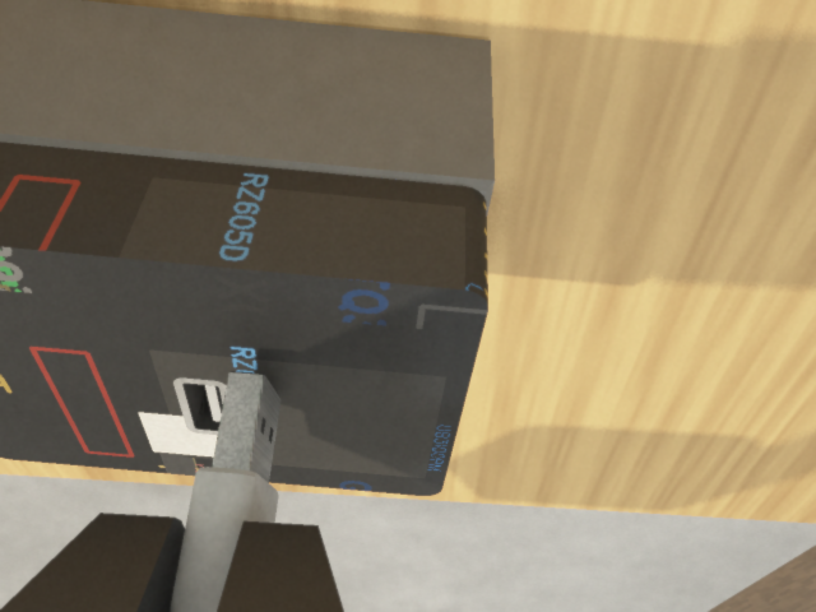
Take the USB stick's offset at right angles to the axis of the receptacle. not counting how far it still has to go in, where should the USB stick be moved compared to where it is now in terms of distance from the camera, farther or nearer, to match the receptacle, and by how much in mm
farther, 11.8 mm
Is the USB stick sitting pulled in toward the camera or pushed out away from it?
Pulled in toward the camera, 11.8 mm.
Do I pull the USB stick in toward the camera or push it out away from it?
Push it out away from the camera, 11.8 mm.
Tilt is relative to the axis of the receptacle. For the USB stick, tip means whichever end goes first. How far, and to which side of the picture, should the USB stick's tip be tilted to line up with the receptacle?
4° to the right
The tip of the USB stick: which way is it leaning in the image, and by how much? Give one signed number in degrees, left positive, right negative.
4°
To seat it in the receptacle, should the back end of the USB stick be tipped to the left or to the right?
left
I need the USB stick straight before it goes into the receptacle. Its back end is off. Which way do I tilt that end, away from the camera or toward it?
Toward the camera.
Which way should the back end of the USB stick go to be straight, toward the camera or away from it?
Toward the camera, by 17°.
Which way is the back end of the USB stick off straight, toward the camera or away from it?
Away from the camera, by 17°.
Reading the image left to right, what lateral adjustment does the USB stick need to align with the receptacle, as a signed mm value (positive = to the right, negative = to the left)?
-5.7 mm
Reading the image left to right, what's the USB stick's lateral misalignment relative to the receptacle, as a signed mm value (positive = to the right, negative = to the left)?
+5.7 mm
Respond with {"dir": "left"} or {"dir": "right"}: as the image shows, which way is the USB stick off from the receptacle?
{"dir": "right"}
